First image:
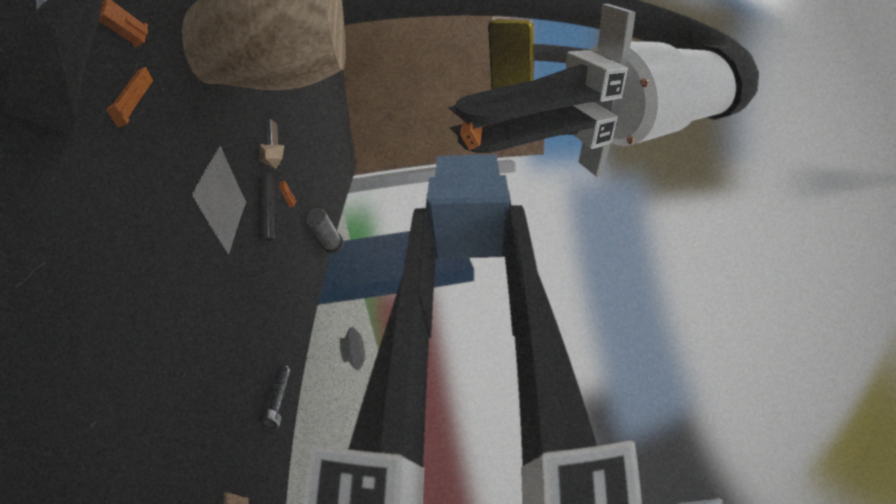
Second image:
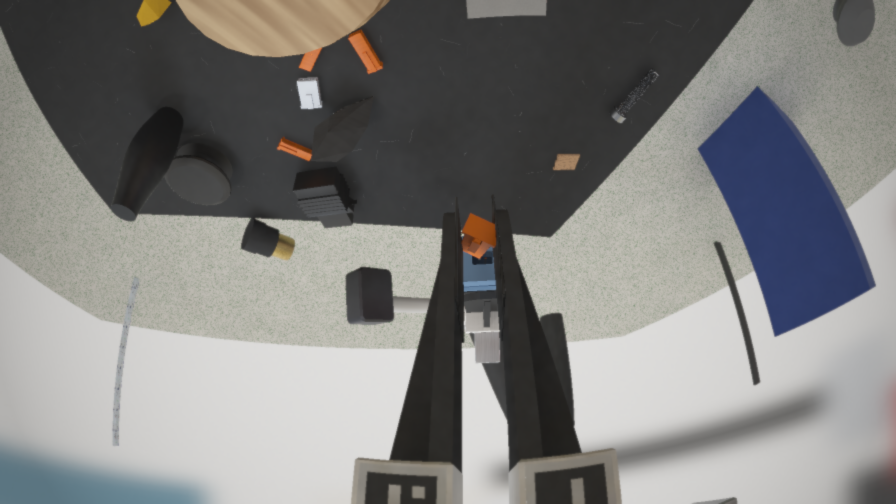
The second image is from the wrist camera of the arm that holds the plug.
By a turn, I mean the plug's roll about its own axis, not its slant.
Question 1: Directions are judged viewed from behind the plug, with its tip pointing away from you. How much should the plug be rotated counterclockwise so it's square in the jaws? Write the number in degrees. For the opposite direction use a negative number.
+27
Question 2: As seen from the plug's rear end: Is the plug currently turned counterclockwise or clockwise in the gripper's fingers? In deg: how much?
Clockwise, 27°
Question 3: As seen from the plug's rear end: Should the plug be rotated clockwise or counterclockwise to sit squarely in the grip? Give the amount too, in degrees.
Counterclockwise, 27°
